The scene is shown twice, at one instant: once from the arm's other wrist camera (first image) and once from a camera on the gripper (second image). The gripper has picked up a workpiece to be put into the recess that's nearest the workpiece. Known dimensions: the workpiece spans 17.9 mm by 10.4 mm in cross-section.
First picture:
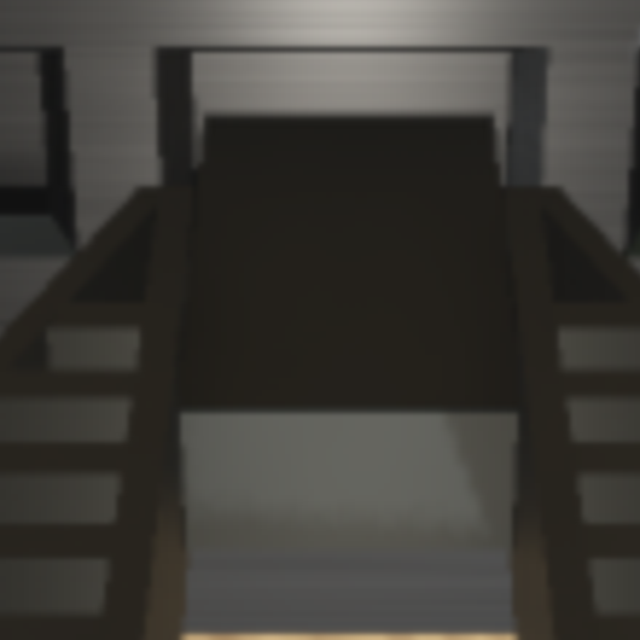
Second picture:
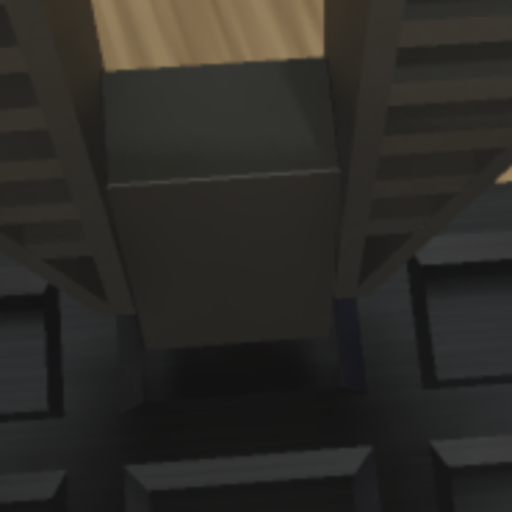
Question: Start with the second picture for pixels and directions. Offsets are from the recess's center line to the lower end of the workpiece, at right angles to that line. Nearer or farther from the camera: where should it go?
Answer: nearer
